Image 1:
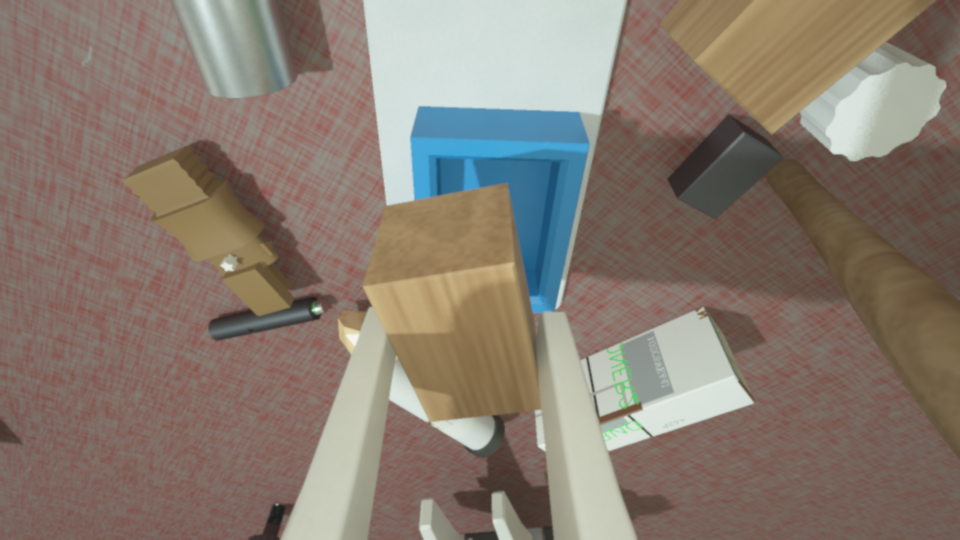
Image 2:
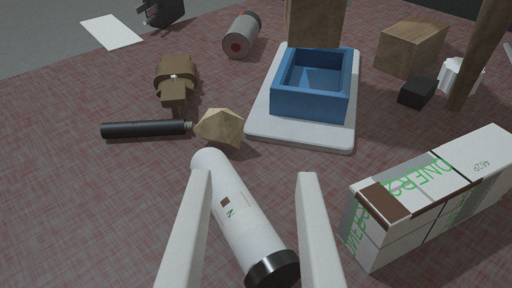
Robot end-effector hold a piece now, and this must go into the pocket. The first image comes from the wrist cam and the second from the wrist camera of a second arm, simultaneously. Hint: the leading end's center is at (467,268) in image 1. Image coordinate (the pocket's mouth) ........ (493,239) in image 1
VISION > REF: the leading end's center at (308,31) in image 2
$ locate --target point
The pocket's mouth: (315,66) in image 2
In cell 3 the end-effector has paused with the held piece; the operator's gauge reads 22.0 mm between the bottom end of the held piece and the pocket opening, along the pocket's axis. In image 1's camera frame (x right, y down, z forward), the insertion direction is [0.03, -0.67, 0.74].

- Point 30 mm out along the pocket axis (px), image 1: (493,303)
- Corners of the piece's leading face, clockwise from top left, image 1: (388,205), (505,184), (532,320), (438,334)
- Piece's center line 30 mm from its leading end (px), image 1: (465,348)
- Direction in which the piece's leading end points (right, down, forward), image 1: [0.01, -0.65, 0.76]
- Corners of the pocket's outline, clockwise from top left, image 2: (296,45), (344,50), (338,90), (282,83)
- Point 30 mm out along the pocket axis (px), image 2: (320,25)
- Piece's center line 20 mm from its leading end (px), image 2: (312,2)
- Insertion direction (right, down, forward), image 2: [0.00, 0.74, 0.67]
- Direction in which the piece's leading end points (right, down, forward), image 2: [-0.02, 0.76, 0.65]
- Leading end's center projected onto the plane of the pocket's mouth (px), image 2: (305,60)
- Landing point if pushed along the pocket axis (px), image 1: (470,224)
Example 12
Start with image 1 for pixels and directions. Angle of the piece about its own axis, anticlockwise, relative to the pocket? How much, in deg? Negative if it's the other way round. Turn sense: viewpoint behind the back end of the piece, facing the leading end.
14
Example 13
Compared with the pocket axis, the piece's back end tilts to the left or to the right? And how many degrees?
Right, 1°
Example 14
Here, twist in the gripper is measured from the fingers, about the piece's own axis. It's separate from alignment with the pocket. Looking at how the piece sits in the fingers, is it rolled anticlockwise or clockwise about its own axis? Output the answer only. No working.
Anticlockwise
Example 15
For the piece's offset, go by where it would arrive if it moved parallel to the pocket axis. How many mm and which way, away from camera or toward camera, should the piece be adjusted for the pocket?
6.1 mm away from the camera.
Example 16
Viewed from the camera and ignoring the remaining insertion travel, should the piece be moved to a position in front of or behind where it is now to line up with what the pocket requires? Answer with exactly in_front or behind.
behind
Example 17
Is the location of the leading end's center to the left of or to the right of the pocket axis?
Left
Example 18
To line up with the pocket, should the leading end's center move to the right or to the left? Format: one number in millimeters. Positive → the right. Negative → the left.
7.7
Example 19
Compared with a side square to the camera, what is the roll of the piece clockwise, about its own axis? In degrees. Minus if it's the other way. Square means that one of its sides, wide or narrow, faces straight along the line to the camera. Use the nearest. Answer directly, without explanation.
-14
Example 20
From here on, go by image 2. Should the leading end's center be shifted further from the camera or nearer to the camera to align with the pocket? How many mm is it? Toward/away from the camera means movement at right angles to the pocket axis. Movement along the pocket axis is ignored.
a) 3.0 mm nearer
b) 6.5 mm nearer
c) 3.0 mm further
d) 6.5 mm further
b
